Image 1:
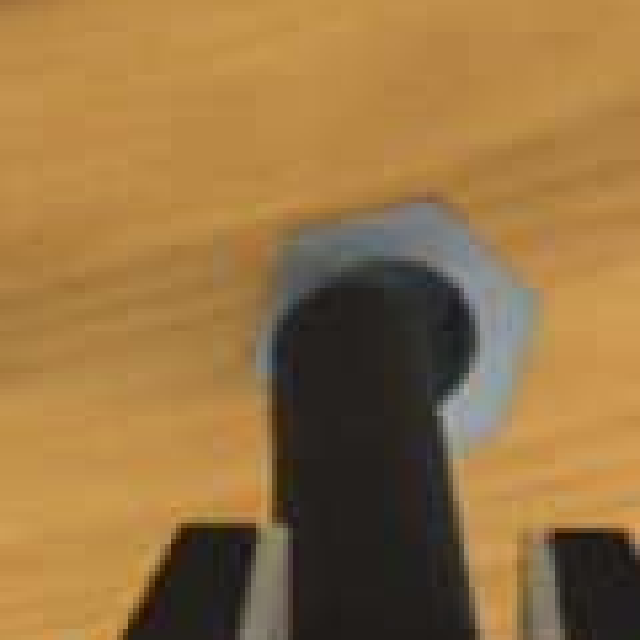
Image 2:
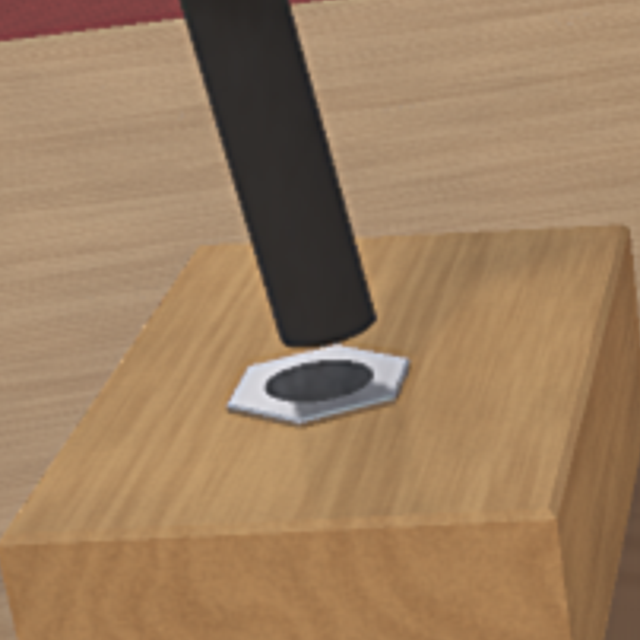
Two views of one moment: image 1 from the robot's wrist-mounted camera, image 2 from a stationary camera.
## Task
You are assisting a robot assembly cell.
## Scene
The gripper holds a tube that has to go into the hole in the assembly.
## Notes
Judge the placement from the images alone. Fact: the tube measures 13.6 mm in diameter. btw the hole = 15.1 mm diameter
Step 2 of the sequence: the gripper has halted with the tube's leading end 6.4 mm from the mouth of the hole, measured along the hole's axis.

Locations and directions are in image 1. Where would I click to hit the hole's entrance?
[390, 339]
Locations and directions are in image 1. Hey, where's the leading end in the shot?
[349, 356]
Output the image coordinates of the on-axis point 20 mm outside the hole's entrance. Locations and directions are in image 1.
[393, 425]
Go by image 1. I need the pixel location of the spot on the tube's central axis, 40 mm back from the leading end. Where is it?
[374, 608]
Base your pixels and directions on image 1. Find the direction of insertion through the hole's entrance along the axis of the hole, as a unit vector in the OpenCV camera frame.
[0.01, -0.35, 0.94]
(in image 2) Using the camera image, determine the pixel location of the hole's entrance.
[319, 380]
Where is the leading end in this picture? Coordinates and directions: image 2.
[328, 327]
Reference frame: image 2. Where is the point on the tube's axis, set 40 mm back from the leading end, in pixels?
[248, 49]
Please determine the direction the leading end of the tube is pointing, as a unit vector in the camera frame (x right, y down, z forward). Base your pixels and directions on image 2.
[0.16, 0.87, 0.48]
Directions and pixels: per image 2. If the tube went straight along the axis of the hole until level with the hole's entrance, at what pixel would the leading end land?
[335, 370]
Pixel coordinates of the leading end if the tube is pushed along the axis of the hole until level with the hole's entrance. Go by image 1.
[349, 331]
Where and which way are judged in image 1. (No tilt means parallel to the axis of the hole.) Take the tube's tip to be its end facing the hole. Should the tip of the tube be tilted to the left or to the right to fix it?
The tip should be tilted to the right.
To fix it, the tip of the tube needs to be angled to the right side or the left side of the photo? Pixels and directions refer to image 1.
It needs to be angled to the right side.
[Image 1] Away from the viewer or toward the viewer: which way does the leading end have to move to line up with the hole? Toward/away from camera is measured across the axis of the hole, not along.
Away
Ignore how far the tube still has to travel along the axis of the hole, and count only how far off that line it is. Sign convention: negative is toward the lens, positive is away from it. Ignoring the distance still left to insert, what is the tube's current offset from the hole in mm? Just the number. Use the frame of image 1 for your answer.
-1
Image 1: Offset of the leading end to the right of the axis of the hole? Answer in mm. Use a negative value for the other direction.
-4
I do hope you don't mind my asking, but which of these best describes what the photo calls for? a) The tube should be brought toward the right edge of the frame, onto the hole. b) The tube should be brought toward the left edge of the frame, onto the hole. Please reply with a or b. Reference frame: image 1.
a
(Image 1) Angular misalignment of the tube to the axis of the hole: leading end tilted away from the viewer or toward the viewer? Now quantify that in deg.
Toward, 6°
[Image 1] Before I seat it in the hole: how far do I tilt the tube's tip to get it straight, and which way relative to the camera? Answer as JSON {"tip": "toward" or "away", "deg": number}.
{"tip": "away", "deg": 6}
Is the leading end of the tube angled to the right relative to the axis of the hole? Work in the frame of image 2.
Yes
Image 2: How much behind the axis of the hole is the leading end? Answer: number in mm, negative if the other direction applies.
3
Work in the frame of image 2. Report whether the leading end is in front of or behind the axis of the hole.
Behind
